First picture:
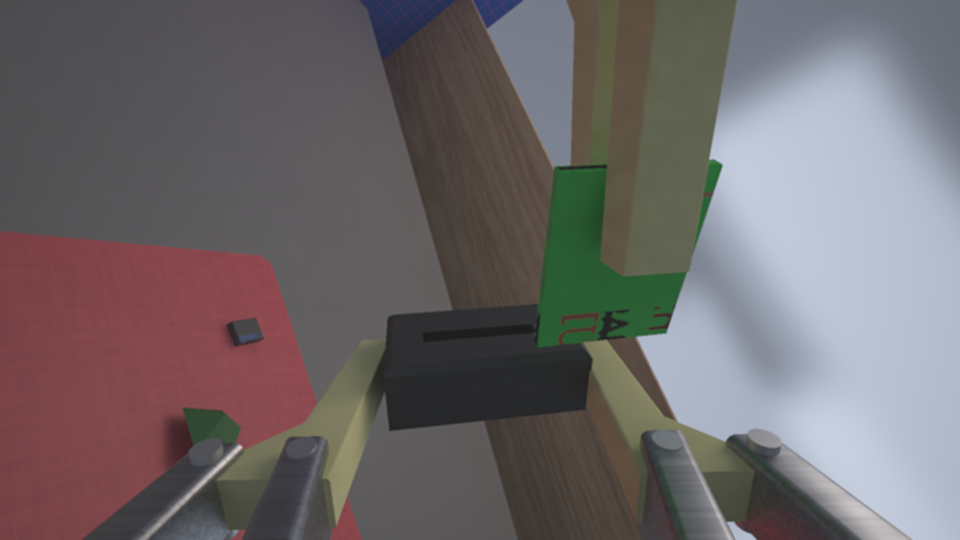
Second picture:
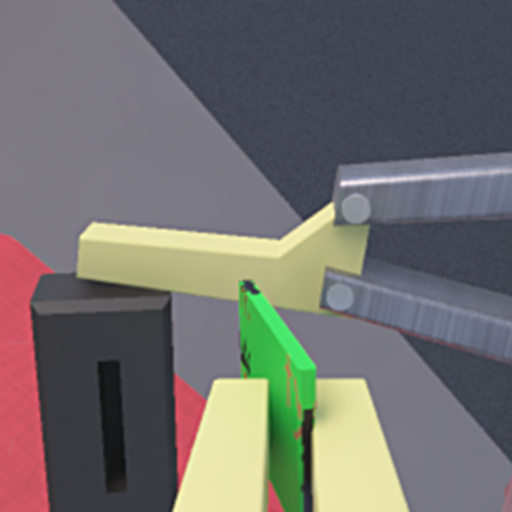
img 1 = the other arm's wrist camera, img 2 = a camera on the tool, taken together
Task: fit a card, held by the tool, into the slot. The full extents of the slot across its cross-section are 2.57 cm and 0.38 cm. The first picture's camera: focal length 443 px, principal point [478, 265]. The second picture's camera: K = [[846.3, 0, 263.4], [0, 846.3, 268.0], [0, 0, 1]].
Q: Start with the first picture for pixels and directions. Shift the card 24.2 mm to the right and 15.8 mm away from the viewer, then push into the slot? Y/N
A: No. That move goes the wrong way. Swing the card's rear end 7 degrees away from the viewer, pivoting on its leading end. Move the card 24.2 mm to the left and 15.8 mm away from the viewer. Then guide it straight in.

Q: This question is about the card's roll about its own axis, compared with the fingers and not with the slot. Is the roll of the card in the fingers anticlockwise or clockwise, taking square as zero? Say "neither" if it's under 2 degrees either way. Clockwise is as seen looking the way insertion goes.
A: neither

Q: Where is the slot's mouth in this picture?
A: [479, 332]

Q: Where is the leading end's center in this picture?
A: [600, 337]

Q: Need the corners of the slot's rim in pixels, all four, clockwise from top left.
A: [422, 332], [531, 323], [535, 332], [423, 342]

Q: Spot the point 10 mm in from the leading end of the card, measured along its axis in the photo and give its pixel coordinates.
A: [611, 292]

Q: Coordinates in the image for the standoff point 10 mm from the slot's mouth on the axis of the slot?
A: [479, 294]

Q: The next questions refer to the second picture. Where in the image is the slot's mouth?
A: [112, 428]

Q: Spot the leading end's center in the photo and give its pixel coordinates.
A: [246, 352]

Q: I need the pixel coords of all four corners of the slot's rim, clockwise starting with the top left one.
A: [97, 361], [119, 359], [127, 492], [106, 493]

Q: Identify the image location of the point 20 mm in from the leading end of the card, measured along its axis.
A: [281, 412]

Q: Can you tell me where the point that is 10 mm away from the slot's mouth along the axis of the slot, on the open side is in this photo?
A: [109, 458]

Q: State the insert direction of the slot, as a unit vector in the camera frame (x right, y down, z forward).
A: [-0.11, -0.31, 0.94]

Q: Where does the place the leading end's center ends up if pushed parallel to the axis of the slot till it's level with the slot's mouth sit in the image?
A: [239, 323]

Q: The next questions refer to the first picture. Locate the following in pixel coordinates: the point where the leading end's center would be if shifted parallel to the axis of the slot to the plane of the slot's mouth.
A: [592, 390]
